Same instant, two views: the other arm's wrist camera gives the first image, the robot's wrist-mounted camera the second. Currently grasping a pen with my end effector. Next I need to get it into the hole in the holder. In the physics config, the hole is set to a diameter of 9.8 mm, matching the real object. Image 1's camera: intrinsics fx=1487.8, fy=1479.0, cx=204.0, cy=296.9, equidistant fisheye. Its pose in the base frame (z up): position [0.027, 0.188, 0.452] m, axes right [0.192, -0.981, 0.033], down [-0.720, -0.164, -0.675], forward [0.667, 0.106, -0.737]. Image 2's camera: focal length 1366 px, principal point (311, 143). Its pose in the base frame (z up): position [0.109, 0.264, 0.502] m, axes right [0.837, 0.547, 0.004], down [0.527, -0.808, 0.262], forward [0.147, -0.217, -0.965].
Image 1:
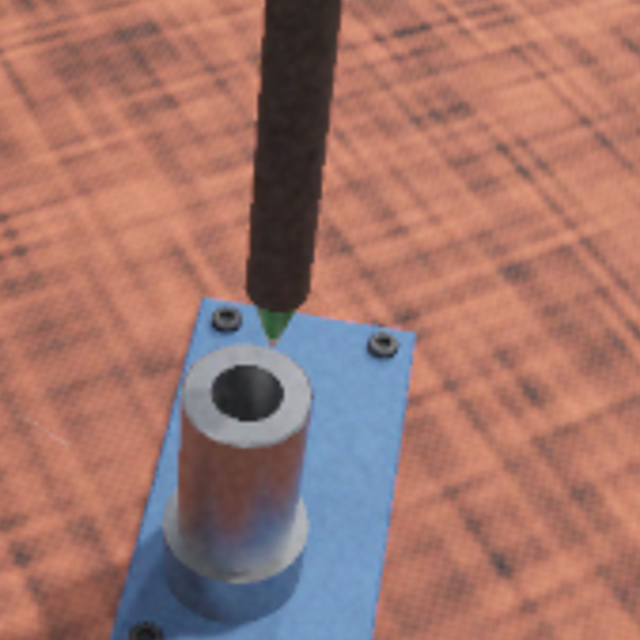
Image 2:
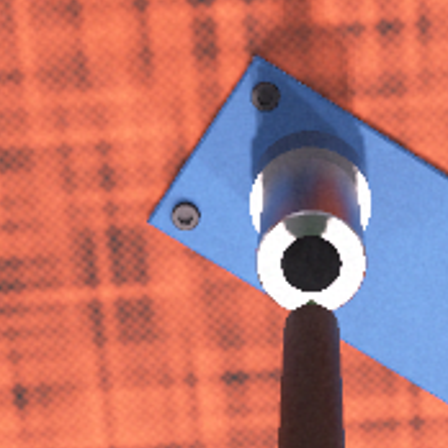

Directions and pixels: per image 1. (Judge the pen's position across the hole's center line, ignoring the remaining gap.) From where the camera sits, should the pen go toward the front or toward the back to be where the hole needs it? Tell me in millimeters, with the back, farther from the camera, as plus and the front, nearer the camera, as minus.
-1.4 mm
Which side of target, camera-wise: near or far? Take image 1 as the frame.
Far.
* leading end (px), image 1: (272, 346)
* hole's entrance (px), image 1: (247, 392)
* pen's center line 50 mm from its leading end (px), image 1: (300, 40)
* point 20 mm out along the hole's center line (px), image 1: (256, 291)
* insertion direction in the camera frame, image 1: [-0.03, 0.67, 0.74]
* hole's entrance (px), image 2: (311, 264)
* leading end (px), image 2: (311, 301)
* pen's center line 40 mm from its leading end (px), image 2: (311, 417)
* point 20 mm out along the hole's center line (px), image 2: (311, 312)
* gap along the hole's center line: 8.3 mm
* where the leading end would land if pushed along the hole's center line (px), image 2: (311, 281)
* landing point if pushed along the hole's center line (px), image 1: (267, 386)
